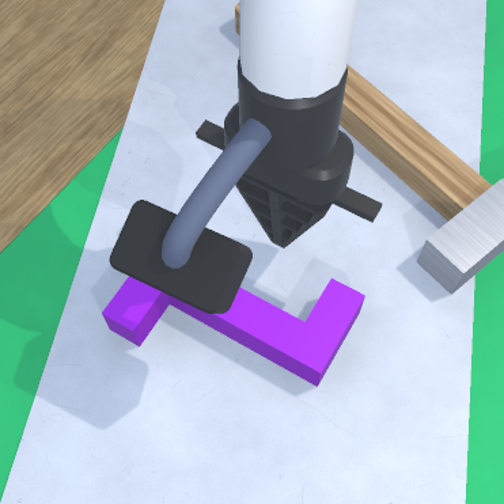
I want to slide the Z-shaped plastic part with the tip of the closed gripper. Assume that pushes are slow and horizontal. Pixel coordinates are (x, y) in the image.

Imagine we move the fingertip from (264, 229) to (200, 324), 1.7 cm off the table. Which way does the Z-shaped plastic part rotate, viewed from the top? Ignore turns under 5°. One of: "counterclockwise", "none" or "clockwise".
counterclockwise
